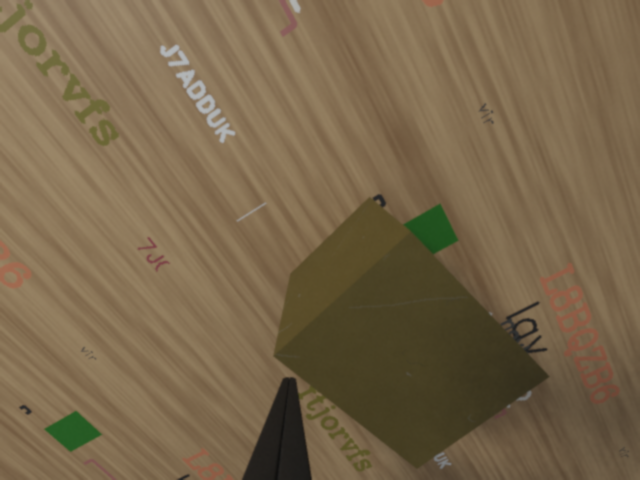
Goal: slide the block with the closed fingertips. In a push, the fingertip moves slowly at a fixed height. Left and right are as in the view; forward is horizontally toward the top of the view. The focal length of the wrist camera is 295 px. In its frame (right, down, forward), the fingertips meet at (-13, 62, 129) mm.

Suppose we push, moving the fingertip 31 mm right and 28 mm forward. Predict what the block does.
It slides along with almost no turn.
